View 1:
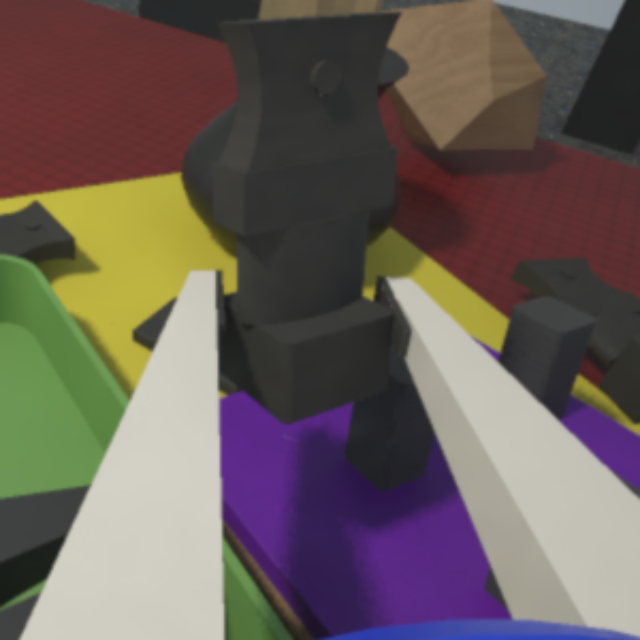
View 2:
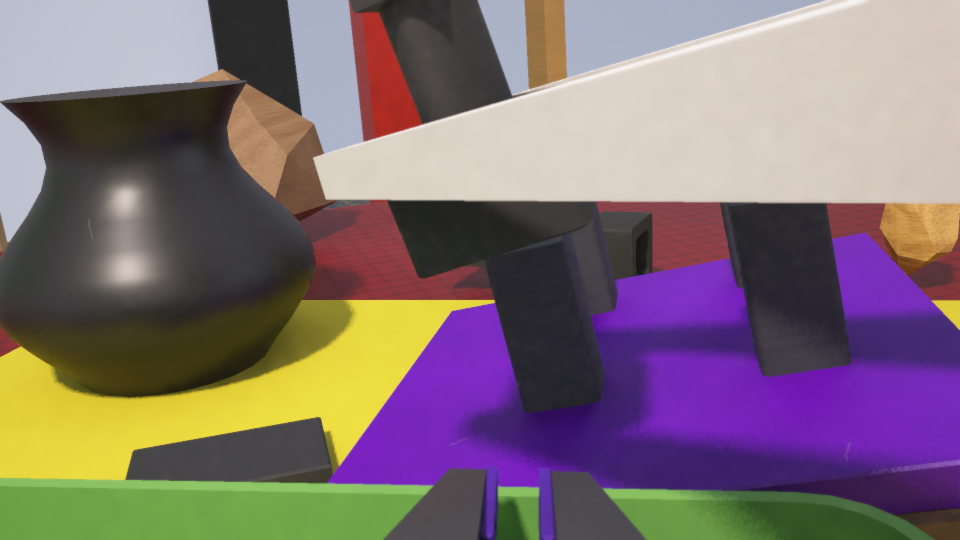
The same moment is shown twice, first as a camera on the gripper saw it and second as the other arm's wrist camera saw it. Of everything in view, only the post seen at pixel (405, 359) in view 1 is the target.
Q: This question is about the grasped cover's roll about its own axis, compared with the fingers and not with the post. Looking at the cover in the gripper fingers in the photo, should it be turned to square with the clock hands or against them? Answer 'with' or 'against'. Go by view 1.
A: with
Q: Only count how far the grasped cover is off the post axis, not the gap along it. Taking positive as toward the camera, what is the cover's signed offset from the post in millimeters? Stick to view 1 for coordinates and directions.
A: +33.6 mm
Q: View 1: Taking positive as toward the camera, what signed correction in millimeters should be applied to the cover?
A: -33.6 mm
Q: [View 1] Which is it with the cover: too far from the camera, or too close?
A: Too close to the camera, 33.6 mm.
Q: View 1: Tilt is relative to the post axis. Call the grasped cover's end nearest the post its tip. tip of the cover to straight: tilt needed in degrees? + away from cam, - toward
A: +4°
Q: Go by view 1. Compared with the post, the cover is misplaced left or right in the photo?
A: Left
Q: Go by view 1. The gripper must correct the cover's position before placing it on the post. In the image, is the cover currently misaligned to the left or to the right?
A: To the left
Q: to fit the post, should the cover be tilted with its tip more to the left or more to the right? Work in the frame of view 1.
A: left
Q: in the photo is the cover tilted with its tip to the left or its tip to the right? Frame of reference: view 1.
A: right
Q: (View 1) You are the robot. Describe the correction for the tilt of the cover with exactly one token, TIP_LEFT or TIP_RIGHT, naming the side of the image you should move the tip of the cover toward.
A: TIP_LEFT
